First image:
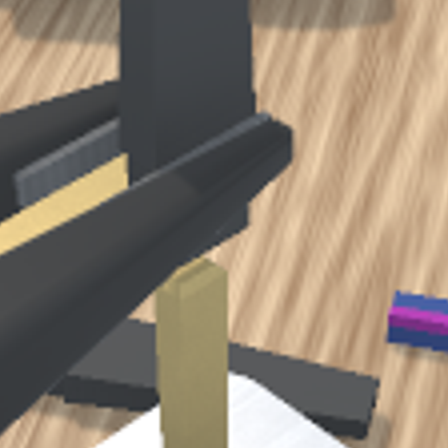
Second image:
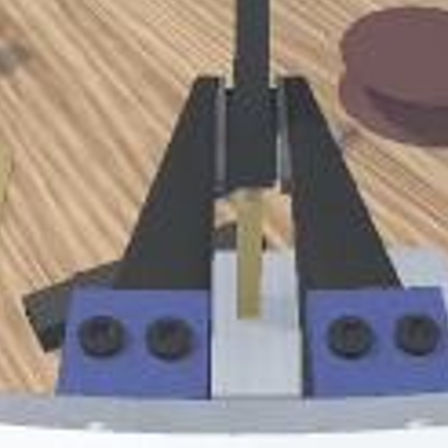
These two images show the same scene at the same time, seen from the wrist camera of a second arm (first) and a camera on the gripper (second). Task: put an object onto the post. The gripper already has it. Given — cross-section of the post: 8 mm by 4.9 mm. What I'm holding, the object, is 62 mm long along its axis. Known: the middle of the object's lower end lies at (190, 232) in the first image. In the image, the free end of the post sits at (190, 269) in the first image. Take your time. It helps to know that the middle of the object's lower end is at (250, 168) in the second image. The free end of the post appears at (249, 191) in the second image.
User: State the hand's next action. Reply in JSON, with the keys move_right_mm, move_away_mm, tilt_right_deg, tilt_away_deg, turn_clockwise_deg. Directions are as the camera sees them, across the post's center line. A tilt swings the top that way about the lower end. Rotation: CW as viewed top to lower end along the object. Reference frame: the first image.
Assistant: {"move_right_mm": -0.1, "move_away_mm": 0.0, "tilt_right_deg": 0, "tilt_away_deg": 0, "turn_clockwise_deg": 0}
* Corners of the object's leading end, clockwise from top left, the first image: (128, 236), (201, 194), (252, 227), (178, 271)
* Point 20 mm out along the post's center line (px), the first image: (186, 131)
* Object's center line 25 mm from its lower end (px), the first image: (185, 46)
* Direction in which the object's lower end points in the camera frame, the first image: [0.00, 0.68, 0.74]
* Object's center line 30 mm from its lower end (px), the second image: (251, 28)
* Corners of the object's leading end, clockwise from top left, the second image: (226, 147), (273, 147), (275, 189), (226, 189)
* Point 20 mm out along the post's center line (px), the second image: (250, 106)
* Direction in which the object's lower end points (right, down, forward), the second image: [0.00, 0.86, 0.51]
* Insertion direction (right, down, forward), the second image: [0.00, 0.86, 0.51]
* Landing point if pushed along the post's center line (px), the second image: (250, 190)
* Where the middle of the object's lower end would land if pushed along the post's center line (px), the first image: (191, 269)
